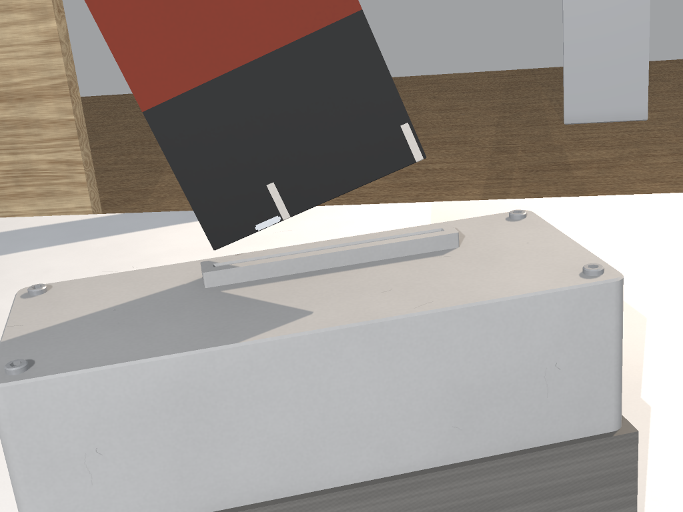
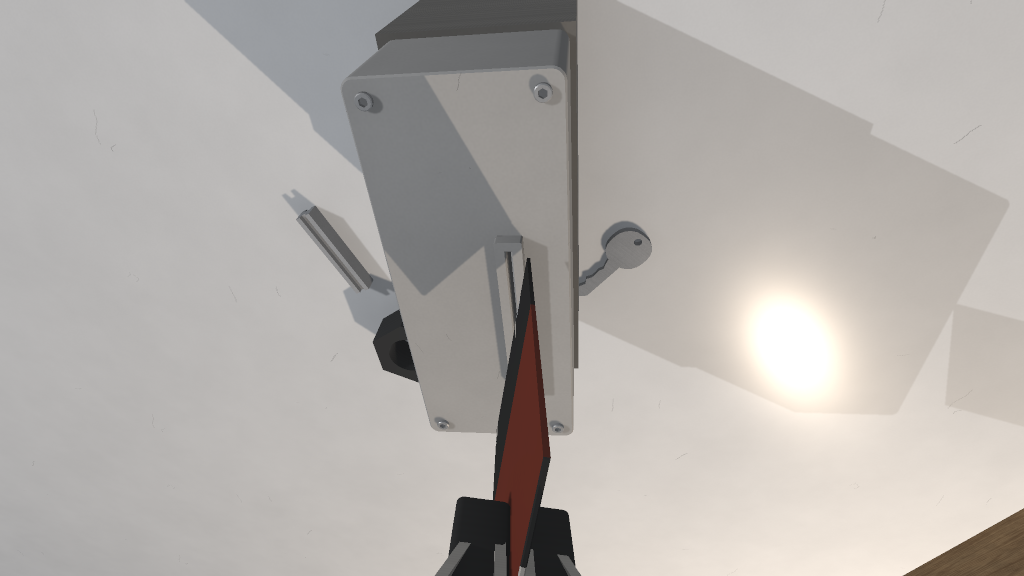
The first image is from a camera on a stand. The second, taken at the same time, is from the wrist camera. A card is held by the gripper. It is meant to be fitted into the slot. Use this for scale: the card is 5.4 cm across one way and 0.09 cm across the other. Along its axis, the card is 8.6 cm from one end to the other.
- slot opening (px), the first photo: [330, 247]
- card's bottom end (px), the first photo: [318, 204]
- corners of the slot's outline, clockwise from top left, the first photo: [219, 263], [436, 229], [438, 231], [219, 265]
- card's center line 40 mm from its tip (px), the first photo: [241, 43]
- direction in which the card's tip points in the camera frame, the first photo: [0.41, 0.87, 0.27]
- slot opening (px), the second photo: [515, 328]
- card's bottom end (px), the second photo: [512, 348]
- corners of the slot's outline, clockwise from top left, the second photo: [506, 256], [510, 256], [523, 387], [519, 387]
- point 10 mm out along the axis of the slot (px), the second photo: [512, 351]
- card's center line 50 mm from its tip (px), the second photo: [511, 458]
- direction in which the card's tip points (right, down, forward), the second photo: [0.00, -0.32, 0.95]
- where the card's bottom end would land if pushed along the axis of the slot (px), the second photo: [516, 323]
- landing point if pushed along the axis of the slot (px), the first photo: [323, 247]
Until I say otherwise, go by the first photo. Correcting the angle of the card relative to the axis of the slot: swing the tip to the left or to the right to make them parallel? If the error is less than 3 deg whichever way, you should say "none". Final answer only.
left
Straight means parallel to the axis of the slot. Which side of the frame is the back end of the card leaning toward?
Left
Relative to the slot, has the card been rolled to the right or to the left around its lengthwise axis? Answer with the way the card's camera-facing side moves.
left
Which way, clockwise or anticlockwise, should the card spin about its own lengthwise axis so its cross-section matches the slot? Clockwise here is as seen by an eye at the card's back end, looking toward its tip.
anticlockwise
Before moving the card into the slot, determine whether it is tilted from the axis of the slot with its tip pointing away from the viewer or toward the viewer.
toward
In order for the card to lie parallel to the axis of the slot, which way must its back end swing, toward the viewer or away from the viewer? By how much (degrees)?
toward, 4 deg
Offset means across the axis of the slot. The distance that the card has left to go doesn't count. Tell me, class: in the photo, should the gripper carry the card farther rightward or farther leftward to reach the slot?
It should carry it farther rightward.
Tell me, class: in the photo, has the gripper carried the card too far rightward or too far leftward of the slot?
It has carried it too far leftward.
